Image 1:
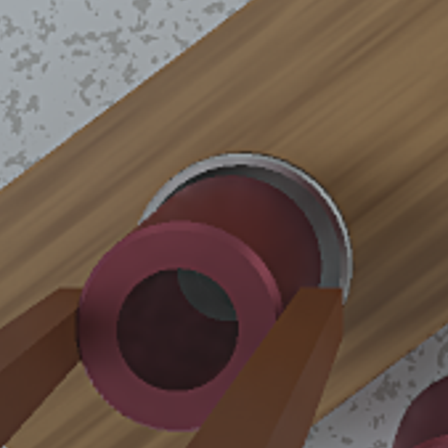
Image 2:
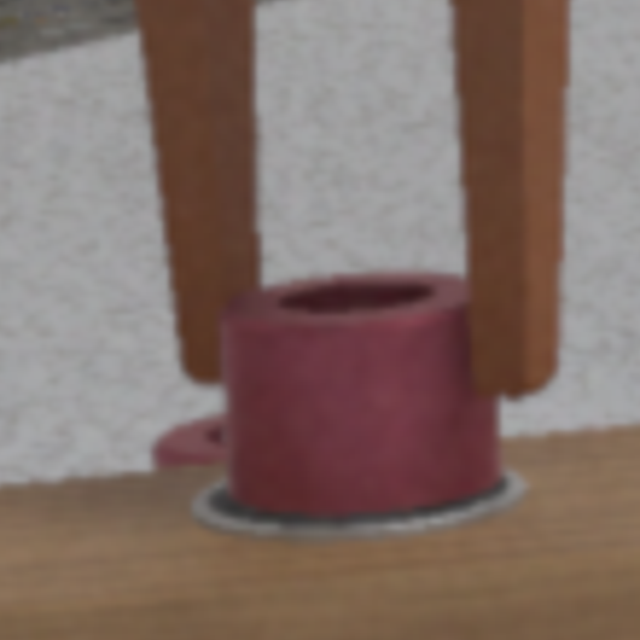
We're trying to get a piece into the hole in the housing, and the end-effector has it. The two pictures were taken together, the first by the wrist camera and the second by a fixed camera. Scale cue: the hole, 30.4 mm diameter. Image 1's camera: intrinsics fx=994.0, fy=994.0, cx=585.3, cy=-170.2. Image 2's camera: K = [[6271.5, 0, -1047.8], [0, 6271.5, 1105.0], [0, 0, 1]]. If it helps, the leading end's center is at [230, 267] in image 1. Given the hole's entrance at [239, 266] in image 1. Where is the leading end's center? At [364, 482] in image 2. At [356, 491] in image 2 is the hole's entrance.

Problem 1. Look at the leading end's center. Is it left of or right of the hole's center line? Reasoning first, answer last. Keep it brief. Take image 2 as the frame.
Leading end at [364, 482], hole at [356, 491]
Gap along the axis ≈ 1.1 mm
Pushed straight in, it lands at [365, 492]
Its miss has a component of 8.3 px right
Scale that way ≈ 10.07 px/mm
Offset = 8.3 / 10.07 = 0.8 mm
So: Right
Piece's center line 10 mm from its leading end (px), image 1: [204, 297]
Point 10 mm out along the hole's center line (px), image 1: [215, 296]
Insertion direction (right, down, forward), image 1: [0.00, 0.01, 1.00]
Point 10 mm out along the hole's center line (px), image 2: [352, 395]
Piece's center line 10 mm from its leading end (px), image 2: [360, 385]
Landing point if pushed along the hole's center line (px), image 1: [232, 264]
